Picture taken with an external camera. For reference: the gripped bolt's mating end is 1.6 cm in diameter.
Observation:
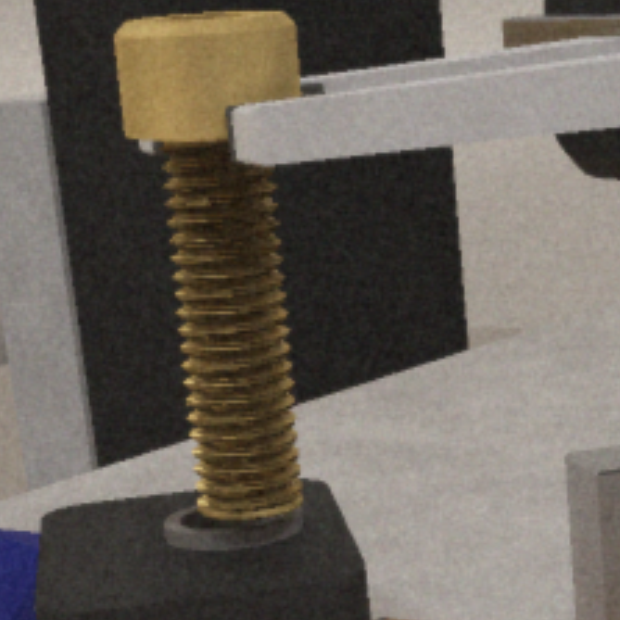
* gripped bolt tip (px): (251, 506)
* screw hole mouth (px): (233, 515)
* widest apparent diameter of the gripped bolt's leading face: 98 px
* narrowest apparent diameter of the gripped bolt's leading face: 26 px
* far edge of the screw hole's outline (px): (231, 502)
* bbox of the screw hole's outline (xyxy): [179, 501, 286, 530]
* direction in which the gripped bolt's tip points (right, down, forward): [0.06, 0.94, 0.33]
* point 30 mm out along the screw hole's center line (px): (209, 317)
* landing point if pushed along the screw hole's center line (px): (253, 524)
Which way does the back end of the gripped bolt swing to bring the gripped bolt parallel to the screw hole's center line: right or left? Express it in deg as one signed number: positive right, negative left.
-1
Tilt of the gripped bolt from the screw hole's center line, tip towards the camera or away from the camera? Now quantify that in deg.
away, 1°
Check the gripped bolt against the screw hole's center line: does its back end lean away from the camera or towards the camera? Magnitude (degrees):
towards, 1°
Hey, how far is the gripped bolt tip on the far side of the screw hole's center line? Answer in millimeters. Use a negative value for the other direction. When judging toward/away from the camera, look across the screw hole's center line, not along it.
-6.8
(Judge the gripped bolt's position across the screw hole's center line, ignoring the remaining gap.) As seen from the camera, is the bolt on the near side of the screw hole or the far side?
near
